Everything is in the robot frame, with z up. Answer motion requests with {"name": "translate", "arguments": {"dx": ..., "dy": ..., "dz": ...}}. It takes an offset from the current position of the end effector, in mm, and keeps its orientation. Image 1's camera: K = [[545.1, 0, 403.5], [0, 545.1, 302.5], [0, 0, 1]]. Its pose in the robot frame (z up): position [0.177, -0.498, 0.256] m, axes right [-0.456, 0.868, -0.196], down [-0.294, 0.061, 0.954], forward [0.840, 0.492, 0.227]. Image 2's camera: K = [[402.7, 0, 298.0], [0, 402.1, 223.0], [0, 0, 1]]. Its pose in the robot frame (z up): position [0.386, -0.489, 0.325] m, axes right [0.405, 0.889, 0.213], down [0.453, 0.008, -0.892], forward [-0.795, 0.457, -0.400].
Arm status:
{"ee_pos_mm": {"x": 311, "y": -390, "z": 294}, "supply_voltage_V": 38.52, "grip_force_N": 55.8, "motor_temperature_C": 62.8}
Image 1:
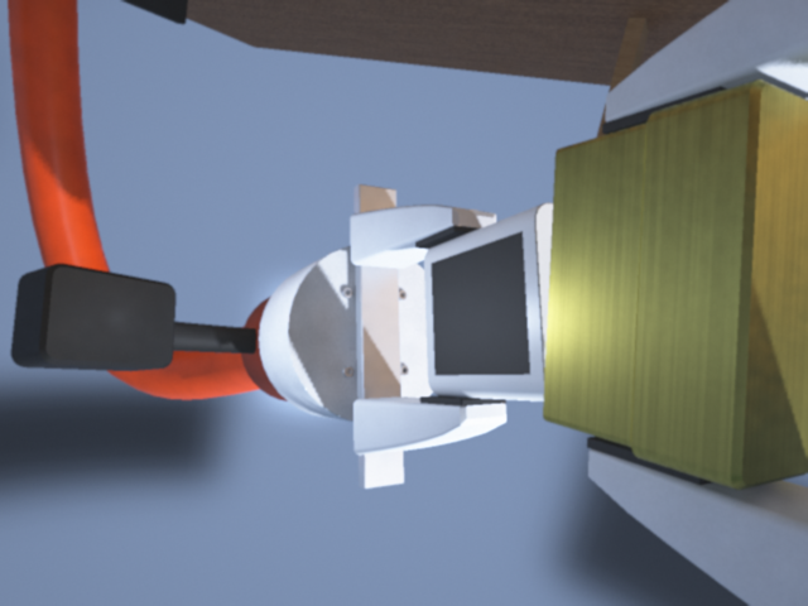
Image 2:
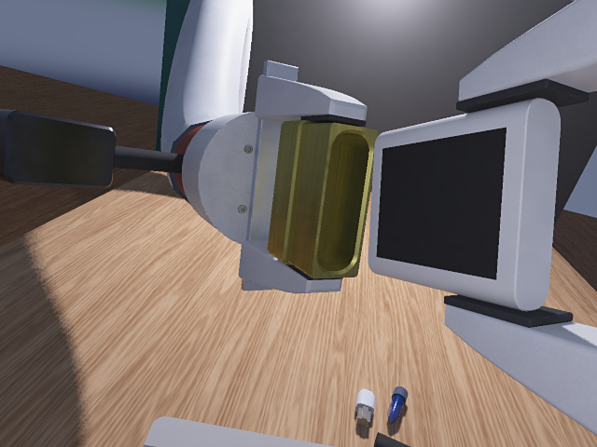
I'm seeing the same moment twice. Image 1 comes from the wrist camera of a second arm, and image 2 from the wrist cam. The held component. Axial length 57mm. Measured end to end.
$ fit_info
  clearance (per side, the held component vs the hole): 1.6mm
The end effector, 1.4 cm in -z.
{"name": "translate", "arguments": {"dx": 0, "dy": 0, "dz": -14}}
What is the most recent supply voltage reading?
38.52 V
